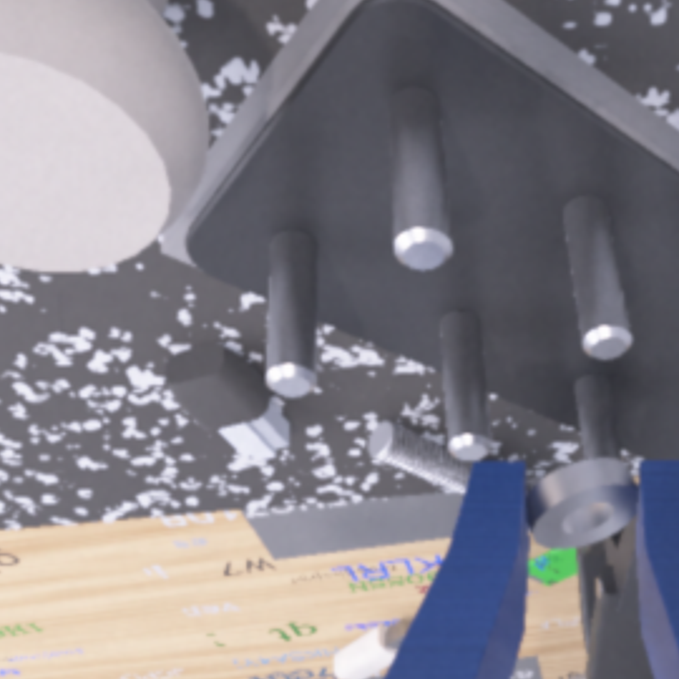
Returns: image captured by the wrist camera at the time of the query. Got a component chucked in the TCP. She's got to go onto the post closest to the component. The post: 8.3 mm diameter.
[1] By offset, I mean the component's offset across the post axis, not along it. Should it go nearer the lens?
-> Yes

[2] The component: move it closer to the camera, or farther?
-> Closer

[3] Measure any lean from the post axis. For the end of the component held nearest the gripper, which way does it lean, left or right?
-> right

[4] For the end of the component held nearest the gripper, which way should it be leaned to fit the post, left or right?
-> left

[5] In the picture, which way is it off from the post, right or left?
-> left
